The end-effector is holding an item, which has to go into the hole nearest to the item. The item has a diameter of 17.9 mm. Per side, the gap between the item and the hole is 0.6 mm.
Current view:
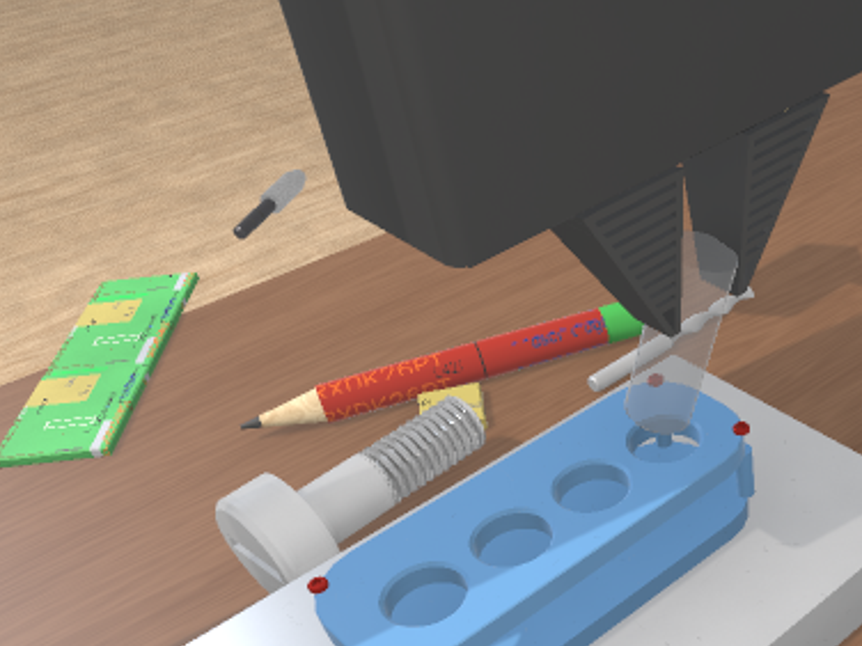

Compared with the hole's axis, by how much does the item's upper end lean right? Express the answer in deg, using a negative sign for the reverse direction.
19
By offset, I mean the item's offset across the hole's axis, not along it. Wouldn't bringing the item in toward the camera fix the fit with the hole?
Yes
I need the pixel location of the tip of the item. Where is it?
[657, 414]
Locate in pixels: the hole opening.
[664, 438]
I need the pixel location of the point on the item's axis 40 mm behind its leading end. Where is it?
[692, 285]
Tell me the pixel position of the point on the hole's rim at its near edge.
[667, 460]
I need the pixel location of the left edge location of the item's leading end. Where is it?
[627, 410]
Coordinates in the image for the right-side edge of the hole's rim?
[700, 433]
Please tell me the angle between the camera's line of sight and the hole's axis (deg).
52°
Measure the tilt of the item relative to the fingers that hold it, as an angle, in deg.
17°
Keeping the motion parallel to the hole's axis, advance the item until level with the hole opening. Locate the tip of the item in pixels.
[659, 432]
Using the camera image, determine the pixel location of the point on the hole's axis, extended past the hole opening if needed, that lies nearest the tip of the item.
[662, 419]
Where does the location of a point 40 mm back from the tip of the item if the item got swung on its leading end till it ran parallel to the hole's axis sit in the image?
[638, 280]
